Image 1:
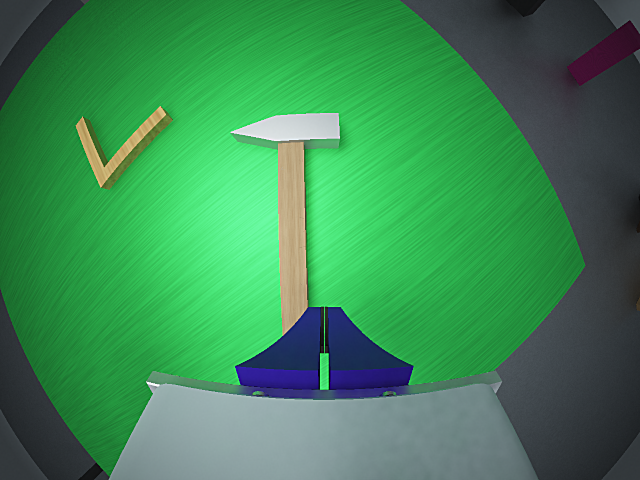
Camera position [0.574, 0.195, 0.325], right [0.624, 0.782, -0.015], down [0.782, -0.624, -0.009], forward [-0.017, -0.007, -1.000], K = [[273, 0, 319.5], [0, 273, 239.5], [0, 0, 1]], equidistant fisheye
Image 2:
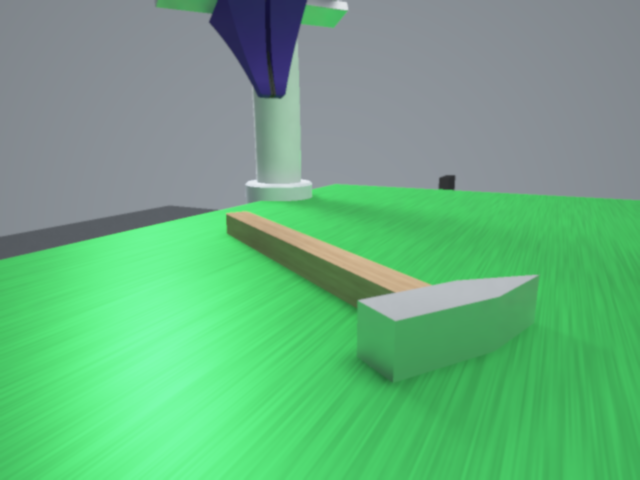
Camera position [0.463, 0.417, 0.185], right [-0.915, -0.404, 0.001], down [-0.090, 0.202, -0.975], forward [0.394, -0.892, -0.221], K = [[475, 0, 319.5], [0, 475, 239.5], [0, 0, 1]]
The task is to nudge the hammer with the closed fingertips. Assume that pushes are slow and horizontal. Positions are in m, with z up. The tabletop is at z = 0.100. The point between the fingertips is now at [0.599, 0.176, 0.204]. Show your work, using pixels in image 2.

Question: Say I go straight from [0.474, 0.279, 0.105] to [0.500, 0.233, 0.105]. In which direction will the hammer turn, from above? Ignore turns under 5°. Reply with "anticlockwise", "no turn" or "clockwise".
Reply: Center of mass: [414, 305]
Path: [470, 400] to [417, 330]
Looking along the push, its line passes 0.002 m left of the center of mass.
That leaves almost no lever to turn it.
Answer: no turn
